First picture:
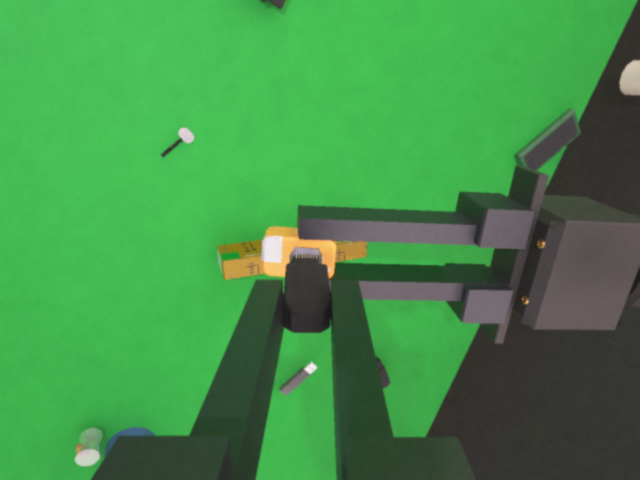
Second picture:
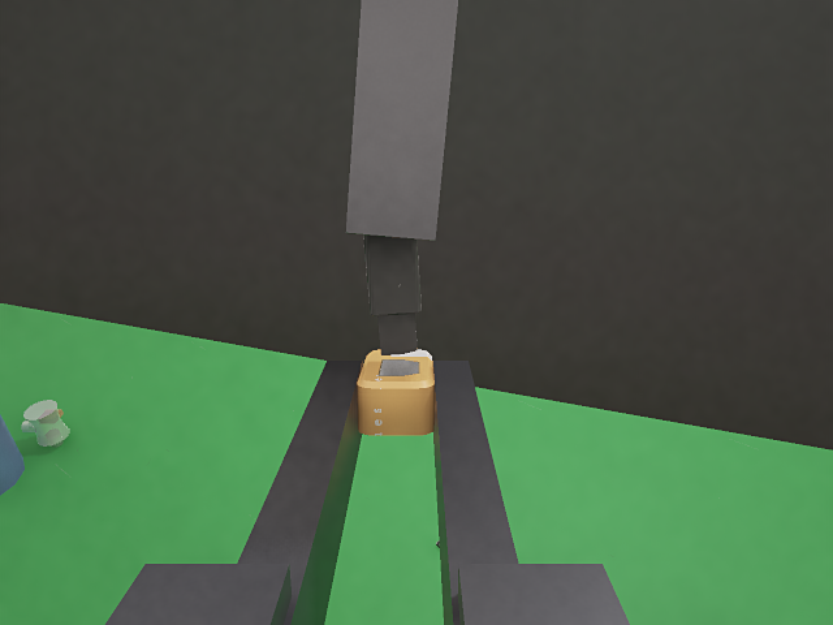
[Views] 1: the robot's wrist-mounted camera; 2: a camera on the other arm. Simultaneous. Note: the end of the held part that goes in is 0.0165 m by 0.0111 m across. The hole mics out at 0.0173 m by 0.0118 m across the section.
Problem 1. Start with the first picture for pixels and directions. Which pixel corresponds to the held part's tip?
[306, 263]
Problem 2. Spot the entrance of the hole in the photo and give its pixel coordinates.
[306, 258]
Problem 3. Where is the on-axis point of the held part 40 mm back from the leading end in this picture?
[306, 309]
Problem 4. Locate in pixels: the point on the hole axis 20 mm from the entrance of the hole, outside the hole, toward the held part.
[304, 275]
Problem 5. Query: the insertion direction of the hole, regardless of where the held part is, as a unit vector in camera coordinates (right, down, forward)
[0.01, -0.35, 0.94]
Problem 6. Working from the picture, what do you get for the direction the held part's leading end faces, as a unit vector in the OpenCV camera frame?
[-0.04, -0.42, 0.91]
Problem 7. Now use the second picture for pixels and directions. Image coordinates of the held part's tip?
[399, 346]
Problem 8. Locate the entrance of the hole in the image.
[399, 367]
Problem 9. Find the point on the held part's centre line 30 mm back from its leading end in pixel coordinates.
[392, 252]
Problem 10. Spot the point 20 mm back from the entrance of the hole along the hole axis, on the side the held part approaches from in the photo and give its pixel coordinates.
[399, 306]
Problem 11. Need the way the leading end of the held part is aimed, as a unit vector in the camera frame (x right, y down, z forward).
[0.07, 0.97, 0.22]
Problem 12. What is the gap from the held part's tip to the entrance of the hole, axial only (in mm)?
7.0 mm
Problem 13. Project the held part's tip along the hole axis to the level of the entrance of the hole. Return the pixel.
[399, 367]
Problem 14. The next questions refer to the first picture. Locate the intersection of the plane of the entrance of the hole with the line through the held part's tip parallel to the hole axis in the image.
[306, 258]
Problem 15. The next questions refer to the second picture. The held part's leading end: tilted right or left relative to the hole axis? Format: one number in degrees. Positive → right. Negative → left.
4
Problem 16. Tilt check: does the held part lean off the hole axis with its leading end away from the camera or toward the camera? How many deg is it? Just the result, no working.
Away, 3°
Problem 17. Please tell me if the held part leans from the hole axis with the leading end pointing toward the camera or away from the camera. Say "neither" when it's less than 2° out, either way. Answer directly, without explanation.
Away
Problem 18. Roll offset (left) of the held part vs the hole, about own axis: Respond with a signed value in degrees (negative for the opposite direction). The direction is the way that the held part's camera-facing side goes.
-1
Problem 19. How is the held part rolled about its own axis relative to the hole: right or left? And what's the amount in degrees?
Right, 1°
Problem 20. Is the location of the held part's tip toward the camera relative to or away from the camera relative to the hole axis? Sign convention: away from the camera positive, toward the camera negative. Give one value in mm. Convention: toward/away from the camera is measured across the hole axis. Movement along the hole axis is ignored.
-0.2
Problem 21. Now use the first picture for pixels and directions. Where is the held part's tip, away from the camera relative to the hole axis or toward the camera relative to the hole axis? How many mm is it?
0.0 mm
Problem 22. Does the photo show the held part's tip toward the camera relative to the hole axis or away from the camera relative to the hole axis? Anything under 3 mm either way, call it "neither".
neither
